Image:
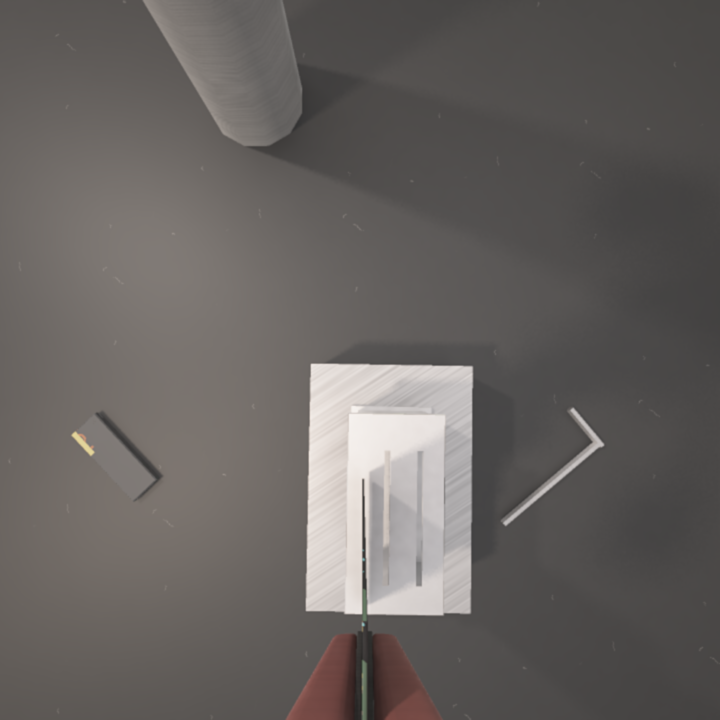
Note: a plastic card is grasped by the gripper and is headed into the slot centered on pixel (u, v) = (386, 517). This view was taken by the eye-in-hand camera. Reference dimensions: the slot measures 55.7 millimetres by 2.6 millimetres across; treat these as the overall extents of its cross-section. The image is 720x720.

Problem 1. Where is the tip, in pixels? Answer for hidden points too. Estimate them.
(363, 545)

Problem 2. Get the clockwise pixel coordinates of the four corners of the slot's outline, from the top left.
(384, 450), (390, 450), (388, 586), (382, 586)

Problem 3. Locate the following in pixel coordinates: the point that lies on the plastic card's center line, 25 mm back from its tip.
(363, 580)

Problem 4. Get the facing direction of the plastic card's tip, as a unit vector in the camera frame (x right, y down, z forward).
[-0.01, 0.01, 1.00]

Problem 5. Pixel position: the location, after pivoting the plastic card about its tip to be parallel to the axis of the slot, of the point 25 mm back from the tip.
(362, 578)

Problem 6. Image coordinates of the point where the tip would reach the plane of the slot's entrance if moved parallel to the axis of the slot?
(363, 541)

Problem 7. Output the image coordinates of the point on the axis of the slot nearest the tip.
(387, 521)

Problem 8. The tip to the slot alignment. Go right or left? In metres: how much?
0.010 m right

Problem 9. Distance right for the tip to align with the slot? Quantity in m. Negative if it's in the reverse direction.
0.010

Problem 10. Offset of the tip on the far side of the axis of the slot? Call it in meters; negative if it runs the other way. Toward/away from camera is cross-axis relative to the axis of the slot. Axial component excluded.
0.009

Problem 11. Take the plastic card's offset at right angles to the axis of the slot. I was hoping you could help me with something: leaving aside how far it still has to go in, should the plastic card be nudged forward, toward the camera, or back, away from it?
forward

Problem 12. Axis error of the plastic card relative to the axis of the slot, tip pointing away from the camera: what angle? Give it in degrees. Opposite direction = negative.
-1

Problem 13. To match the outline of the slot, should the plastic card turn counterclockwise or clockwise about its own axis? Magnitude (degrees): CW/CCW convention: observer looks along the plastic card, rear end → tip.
1° clockwise
